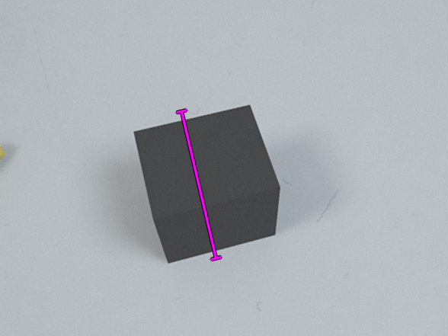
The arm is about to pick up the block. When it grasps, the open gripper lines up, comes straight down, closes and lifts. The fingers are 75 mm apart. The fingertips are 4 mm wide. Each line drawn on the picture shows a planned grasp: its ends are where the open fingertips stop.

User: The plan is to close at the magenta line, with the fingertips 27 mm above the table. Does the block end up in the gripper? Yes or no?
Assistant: Yes
